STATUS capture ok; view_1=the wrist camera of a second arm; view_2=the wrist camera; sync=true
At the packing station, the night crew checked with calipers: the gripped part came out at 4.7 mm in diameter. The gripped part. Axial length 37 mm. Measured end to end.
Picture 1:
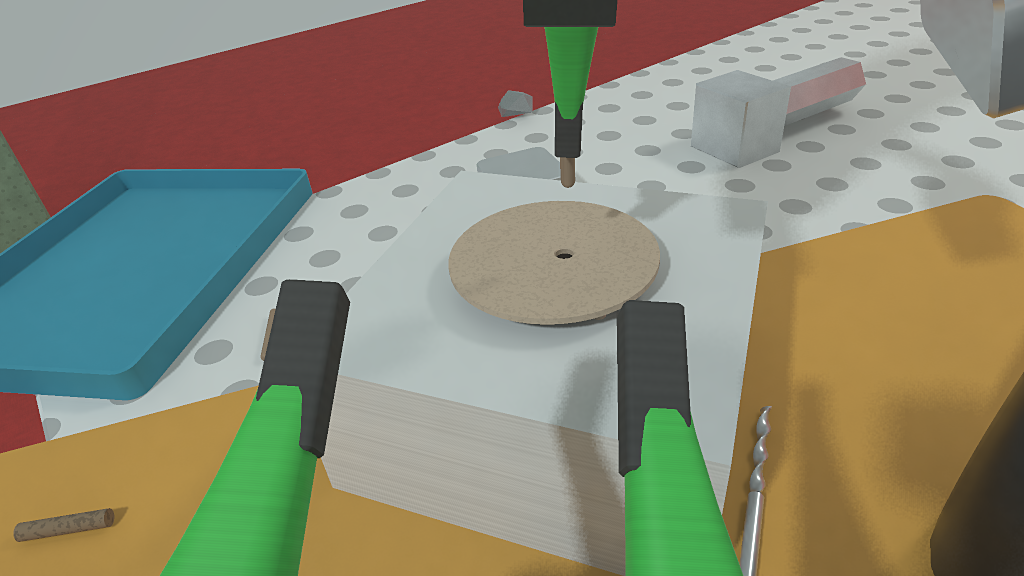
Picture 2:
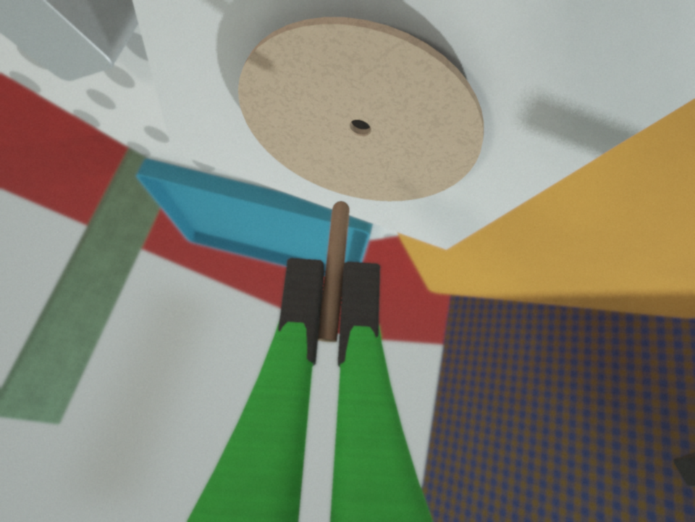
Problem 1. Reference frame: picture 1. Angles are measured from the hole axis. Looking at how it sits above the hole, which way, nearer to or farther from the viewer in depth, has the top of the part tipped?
Toward the viewer

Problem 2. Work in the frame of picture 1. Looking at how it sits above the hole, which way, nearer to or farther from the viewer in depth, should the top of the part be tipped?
Away from the viewer

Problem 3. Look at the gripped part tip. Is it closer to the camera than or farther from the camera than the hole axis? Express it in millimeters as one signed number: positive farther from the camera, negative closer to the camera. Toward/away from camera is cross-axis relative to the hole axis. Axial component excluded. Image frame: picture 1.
-1.2

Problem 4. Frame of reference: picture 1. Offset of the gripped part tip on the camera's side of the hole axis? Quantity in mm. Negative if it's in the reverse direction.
1.2

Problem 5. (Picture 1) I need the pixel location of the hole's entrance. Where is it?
(564, 253)

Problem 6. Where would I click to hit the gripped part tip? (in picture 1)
(568, 186)

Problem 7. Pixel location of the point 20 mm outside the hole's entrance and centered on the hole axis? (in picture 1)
(562, 203)

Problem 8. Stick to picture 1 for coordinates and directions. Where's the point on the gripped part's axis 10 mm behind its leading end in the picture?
(567, 160)

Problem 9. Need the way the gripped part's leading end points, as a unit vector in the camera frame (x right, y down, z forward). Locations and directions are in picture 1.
[0.09, 0.70, 0.70]

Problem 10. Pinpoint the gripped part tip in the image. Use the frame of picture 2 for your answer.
(341, 202)

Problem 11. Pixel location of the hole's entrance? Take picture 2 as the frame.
(359, 128)

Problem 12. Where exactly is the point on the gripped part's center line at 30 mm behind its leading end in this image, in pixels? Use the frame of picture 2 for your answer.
(330, 311)

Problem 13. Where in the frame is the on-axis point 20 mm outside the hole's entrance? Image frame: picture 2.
(343, 184)

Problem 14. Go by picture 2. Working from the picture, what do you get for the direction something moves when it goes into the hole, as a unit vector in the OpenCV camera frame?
[0.23, -0.91, 0.35]

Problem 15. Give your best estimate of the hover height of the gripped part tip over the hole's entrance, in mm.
26.8 mm

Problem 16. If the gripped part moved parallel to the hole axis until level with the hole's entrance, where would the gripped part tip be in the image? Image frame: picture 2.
(363, 123)

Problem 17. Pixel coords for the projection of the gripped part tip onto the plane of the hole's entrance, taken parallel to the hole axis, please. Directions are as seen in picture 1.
(570, 254)
